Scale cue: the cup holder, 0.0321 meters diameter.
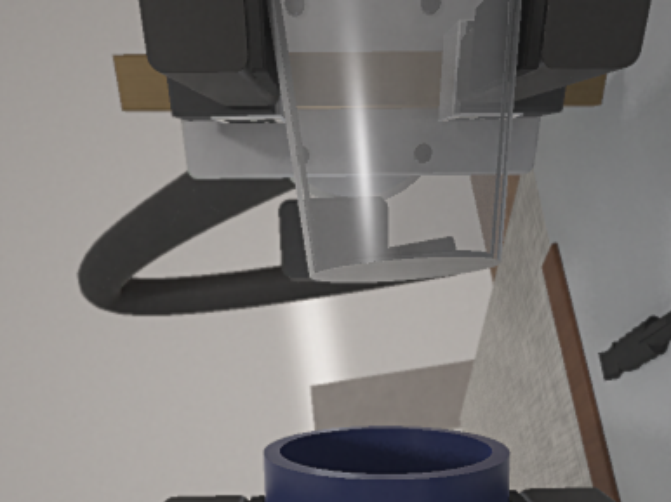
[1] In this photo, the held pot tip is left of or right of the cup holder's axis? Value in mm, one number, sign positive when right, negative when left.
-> 3
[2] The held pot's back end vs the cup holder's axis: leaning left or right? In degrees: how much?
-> left, 2°
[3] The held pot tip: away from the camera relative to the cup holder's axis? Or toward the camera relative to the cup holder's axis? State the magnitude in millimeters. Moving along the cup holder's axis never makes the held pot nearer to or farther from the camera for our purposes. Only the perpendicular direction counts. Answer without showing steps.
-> away, 6 mm
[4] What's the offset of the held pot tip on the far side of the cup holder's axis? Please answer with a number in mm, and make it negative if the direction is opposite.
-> 6
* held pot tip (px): (403, 271)
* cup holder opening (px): (384, 446)
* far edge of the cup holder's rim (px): (385, 428)
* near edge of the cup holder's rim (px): (381, 474)
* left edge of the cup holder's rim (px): (282, 446)
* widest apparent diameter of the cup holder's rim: 212 px
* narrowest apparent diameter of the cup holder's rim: 46 px
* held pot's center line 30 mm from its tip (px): (394, 62)
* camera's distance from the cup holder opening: 8.1 cm
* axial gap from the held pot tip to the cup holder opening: 27 mm
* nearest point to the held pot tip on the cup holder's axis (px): (383, 267)
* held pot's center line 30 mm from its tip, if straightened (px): (403, 61)
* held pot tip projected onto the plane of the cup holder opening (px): (403, 439)
